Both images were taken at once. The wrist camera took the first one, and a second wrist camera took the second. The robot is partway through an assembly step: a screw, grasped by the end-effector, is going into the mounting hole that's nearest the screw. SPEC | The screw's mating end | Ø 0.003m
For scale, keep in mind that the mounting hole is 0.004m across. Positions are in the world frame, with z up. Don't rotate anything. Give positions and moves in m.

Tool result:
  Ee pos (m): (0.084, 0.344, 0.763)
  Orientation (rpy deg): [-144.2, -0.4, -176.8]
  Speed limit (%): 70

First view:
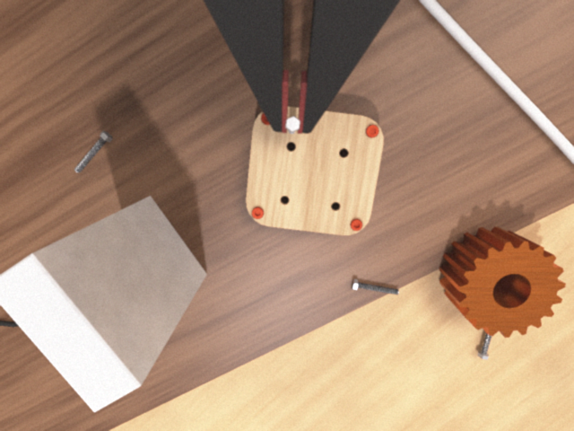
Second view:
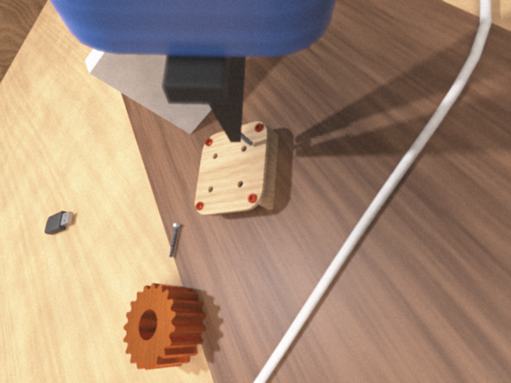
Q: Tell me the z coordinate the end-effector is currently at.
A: 0.763
